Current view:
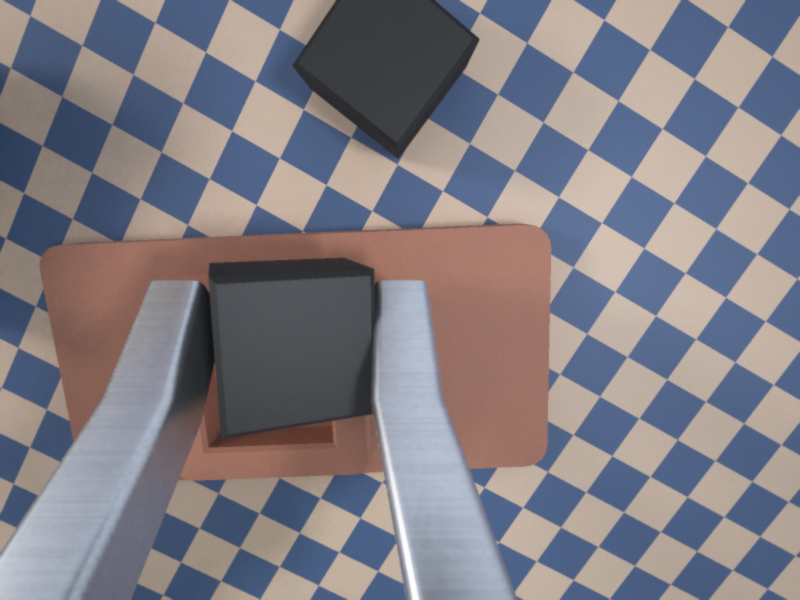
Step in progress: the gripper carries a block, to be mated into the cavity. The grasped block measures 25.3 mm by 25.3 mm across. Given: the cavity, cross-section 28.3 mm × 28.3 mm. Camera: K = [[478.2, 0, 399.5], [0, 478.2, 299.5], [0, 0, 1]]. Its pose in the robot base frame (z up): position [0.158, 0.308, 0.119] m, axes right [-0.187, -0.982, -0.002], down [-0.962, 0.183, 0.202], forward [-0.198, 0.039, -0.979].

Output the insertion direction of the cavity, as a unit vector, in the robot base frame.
[0.00, 0.00, -1.00]
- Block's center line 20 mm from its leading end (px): (298, 350)
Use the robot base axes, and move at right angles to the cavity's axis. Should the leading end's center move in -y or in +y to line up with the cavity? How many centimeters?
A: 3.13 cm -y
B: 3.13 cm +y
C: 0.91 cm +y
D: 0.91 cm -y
C
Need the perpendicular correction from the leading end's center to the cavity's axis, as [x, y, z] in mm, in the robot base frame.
[-14.5, 9.1, 0.0]
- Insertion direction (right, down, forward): [0.00, -0.20, 0.98]
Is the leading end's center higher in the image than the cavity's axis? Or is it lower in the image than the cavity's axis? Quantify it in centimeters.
Higher, 1.60 cm
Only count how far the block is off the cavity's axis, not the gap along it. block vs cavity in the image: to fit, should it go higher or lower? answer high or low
low
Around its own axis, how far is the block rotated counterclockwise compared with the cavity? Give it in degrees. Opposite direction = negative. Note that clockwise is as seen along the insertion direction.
-3
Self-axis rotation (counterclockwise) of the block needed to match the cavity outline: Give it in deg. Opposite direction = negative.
3
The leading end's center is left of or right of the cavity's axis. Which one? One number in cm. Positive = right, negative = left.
0.63
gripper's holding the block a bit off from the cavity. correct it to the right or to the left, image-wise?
to the left
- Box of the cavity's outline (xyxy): [190, 321, 333, 449]
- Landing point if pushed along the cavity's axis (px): (288, 316)
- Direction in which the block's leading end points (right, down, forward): [-0.36, -0.18, 0.92]
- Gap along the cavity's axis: 0.57 cm
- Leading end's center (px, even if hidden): (282, 322)
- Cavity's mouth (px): (263, 387)
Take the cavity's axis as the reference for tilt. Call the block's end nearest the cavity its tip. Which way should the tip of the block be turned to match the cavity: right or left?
Right
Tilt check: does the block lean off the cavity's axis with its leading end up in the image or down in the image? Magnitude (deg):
Down, 1 deg
